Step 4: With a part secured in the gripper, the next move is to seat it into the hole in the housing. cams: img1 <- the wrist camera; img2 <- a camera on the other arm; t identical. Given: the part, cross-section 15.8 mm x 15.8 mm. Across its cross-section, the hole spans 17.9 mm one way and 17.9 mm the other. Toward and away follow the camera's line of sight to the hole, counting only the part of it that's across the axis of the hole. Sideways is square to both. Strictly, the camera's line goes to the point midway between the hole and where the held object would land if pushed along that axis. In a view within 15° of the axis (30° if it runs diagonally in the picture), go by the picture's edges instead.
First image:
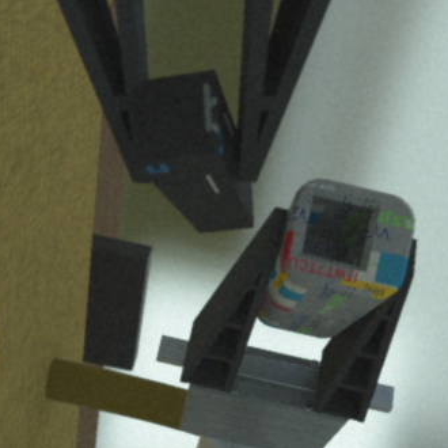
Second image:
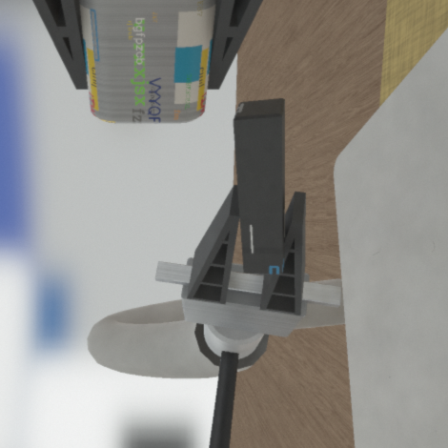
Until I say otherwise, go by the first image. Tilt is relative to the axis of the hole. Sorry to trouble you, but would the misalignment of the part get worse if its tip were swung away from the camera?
Yes
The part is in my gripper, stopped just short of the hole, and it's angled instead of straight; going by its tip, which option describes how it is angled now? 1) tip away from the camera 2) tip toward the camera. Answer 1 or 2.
1
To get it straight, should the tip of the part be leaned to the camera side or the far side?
Lean it 13° to the camera side.
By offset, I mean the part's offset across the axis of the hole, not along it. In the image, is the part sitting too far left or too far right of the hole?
Left
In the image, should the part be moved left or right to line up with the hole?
Right
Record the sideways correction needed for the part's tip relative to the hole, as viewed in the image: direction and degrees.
Left, 8°
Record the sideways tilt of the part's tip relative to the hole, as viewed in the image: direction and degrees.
Right, 8°
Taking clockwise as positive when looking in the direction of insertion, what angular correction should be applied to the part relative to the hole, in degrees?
15°
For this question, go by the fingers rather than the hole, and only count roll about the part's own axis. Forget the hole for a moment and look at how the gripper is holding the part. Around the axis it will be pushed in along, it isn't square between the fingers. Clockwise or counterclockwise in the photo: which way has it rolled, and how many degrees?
counterclockwise, 3 degrees
